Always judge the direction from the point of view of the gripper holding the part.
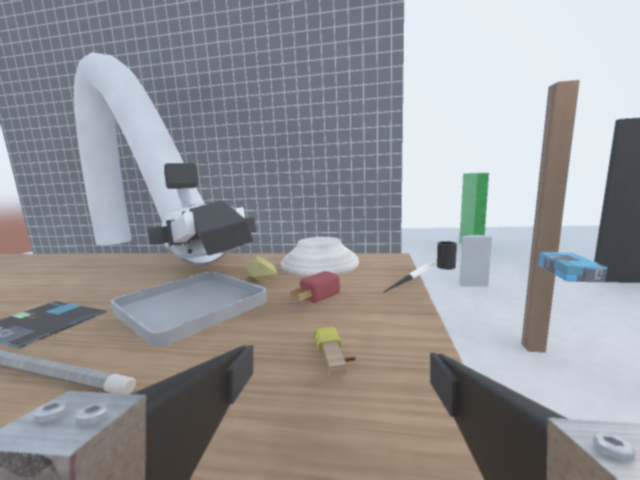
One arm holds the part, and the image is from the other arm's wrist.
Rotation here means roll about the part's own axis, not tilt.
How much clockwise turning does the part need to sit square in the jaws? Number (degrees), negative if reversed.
-11
